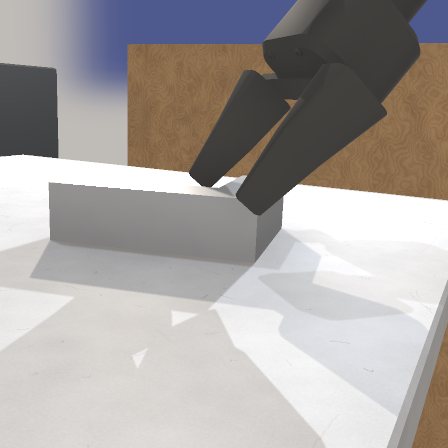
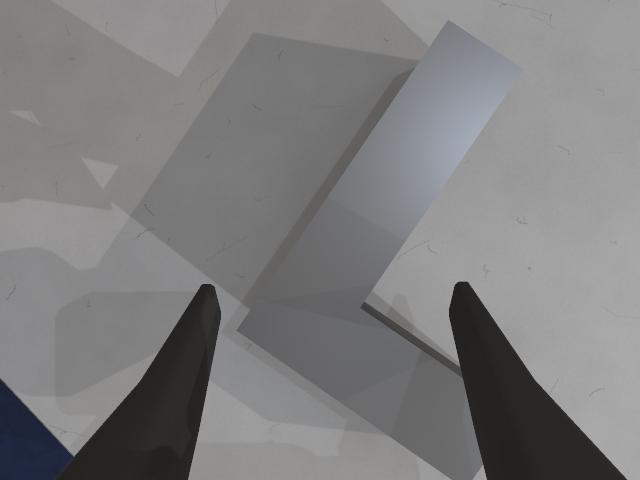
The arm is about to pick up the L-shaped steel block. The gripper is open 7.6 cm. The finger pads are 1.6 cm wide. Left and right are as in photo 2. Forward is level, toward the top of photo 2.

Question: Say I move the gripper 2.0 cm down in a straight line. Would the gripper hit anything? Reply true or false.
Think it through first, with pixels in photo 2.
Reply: Path of the gripper's tip: [333, 298] to [333, 291]
Height above the table: 3.2 cm to 1.2 cm
After 1.0 cm, a finger hits the L-shaped steel block at [458, 375].
Answer: true
